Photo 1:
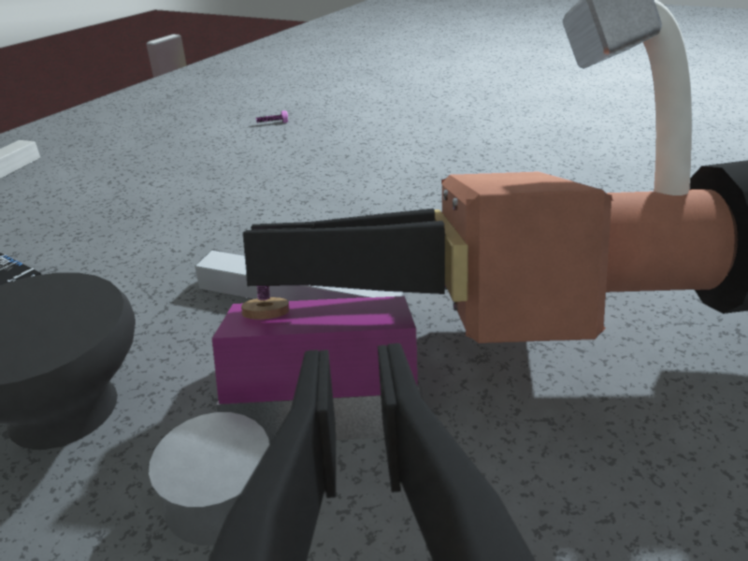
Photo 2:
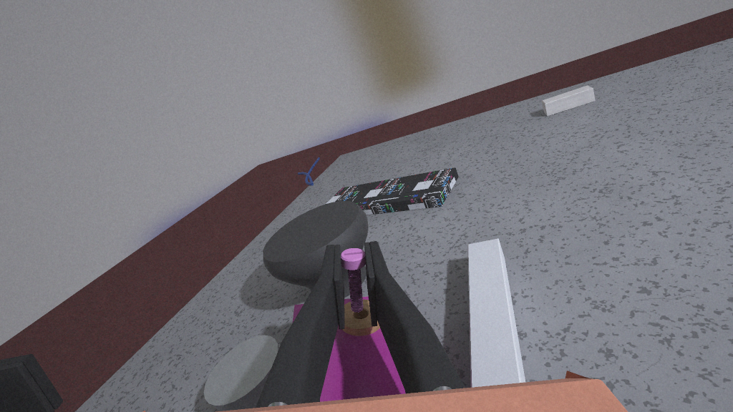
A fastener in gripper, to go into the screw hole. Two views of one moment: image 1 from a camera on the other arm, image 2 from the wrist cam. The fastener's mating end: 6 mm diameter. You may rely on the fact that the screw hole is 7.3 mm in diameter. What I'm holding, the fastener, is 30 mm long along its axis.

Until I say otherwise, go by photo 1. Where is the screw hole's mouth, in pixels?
(265,303)

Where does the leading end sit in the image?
(263,298)

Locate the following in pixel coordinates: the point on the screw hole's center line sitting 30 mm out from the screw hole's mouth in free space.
(259,239)

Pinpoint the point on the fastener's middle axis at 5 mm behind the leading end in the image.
(263,288)

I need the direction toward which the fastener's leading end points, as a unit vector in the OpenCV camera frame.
[0.03, 0.97, 0.24]

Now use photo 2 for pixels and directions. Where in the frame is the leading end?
(357,308)

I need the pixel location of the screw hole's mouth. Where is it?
(360,313)

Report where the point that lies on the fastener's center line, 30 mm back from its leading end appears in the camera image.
(352,253)

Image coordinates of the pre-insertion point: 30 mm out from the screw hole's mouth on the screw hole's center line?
(356,258)

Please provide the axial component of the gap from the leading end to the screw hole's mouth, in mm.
3 mm

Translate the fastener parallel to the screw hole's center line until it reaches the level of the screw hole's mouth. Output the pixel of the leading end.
(357,313)

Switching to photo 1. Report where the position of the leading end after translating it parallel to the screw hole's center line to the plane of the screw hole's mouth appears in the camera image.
(264,304)

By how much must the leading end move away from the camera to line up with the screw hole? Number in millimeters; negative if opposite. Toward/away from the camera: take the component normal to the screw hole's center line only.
+1

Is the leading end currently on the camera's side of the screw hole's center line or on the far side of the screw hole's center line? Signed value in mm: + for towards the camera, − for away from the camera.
+1
